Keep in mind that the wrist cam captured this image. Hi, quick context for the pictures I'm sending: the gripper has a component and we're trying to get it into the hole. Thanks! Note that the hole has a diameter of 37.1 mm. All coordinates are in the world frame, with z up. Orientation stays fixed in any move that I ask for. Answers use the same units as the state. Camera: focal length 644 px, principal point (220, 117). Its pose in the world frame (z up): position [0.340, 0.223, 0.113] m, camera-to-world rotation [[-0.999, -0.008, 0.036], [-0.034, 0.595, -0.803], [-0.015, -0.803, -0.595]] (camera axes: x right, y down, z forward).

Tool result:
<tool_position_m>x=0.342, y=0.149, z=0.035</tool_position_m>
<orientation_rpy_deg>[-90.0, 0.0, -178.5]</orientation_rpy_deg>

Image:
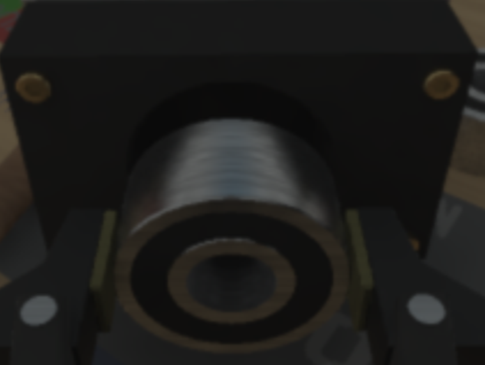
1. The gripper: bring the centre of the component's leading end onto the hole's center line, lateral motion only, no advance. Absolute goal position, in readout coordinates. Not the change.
x=0.342, y=0.149, z=0.035
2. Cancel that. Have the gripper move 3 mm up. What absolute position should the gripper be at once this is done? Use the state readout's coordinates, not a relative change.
x=0.342, y=0.149, z=0.038
